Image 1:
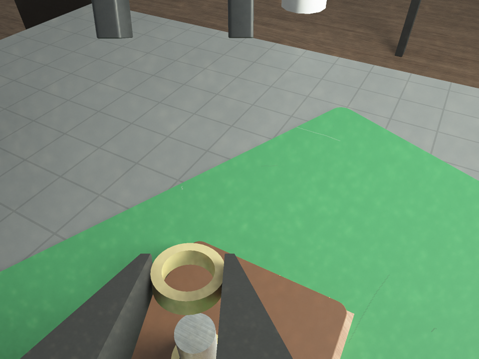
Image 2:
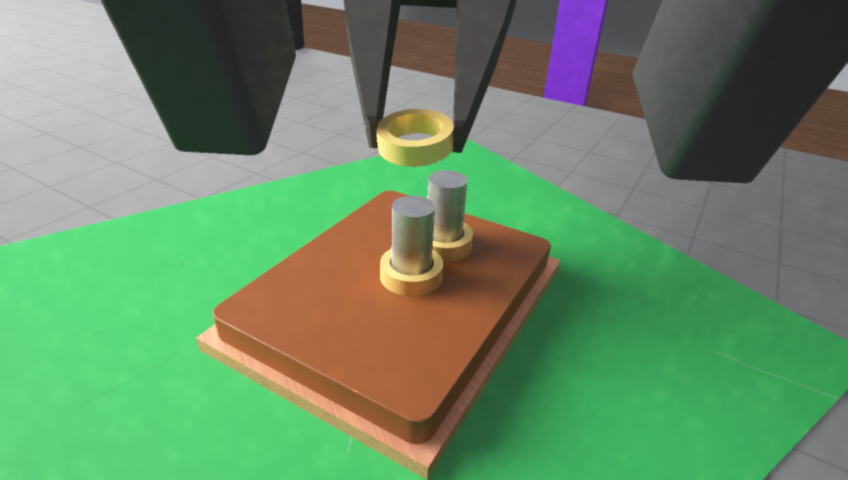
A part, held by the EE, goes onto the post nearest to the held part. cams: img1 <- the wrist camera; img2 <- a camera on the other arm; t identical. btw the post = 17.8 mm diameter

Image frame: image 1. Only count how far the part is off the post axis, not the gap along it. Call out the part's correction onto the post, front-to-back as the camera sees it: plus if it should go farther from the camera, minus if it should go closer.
-6 mm

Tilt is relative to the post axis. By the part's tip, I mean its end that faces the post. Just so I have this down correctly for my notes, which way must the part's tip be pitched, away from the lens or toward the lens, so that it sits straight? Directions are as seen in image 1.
Away

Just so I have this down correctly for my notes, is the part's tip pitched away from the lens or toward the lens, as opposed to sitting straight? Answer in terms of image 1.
Toward

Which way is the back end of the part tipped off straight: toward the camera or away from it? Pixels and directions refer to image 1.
The back end is tipped away from the camera.

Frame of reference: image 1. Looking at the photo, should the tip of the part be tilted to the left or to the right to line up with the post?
To the right.

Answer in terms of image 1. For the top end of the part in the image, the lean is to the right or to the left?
right

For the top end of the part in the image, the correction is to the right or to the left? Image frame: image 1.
left

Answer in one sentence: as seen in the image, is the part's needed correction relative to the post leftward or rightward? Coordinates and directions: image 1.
Its needed correction is leftward.
